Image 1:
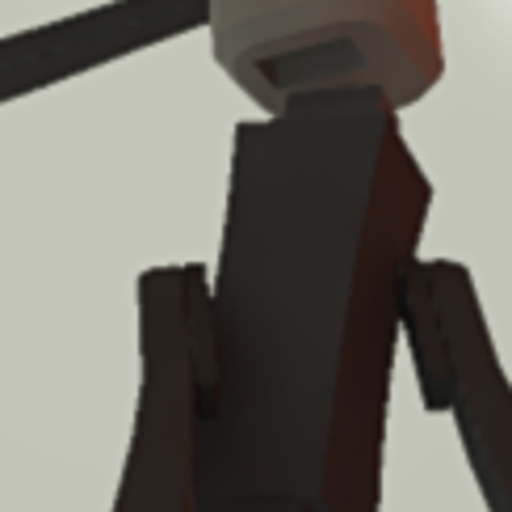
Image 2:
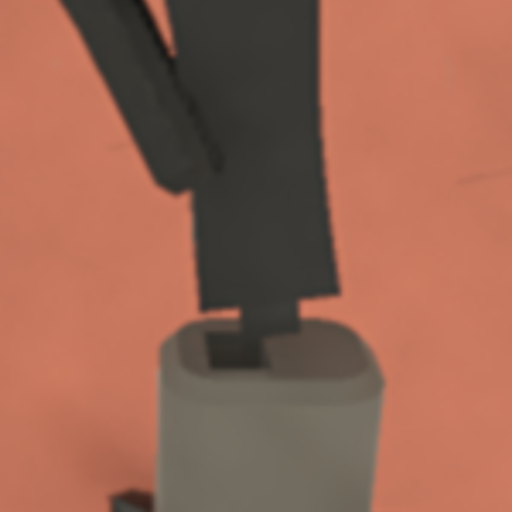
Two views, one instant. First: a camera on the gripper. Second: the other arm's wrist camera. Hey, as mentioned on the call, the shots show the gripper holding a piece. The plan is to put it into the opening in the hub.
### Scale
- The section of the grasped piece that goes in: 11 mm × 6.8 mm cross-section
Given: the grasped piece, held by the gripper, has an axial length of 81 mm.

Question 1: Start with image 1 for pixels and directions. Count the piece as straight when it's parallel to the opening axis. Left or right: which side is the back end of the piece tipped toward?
Left
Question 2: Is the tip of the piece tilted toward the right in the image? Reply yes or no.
yes
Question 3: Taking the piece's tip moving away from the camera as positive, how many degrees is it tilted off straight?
5°
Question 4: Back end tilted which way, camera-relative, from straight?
Toward the camera.
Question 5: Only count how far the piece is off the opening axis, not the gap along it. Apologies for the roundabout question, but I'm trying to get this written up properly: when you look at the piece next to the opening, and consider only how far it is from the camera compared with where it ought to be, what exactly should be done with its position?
Move it closer to the camera
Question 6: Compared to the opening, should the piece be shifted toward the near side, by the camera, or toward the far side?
Toward the near side, 2.7 mm.
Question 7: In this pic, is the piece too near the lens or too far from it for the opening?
Too far
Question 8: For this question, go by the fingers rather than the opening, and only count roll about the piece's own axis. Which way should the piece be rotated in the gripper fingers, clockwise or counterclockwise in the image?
Clockwise
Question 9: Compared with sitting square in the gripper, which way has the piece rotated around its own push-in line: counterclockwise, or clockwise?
It has rotated counterclockwise, by 27 degrees.
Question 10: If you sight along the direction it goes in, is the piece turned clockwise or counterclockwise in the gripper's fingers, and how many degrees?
Counterclockwise, 27 degrees
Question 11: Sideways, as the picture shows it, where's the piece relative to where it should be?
Too far right
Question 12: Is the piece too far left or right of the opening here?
right
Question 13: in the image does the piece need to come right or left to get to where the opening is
left
